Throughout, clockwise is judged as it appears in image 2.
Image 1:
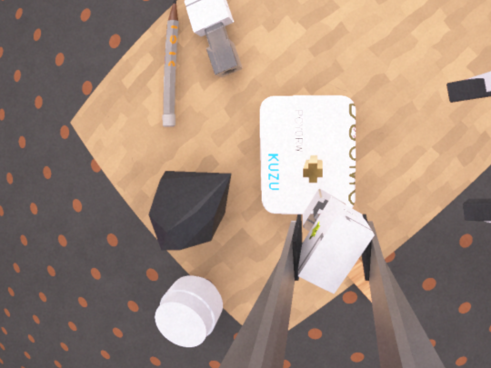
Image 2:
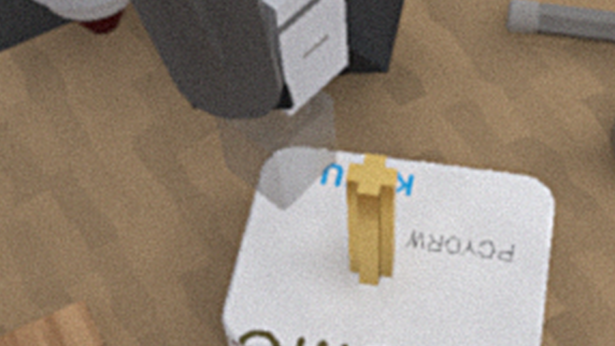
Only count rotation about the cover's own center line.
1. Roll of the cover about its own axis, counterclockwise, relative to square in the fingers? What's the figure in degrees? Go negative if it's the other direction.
-32
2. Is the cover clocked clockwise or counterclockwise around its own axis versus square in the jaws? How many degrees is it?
clockwise, 32°
